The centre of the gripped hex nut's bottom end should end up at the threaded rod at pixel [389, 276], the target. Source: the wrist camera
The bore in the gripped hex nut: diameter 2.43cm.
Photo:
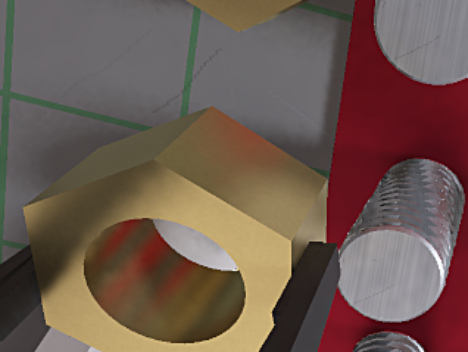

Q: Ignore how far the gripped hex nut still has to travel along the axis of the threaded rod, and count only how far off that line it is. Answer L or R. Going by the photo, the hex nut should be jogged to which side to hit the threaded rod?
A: R
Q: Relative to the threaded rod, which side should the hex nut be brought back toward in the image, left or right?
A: Right
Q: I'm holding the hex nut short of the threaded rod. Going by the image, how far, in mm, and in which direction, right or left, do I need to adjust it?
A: 26.2 mm, right
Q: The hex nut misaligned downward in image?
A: No
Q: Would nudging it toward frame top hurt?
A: Yes
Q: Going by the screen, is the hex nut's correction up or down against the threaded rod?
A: The correction is down on the screen.
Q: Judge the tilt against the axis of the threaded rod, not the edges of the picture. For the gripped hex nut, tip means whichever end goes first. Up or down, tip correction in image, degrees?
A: Down 8°
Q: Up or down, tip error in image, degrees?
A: Up 8°
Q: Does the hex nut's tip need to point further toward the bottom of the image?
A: Yes
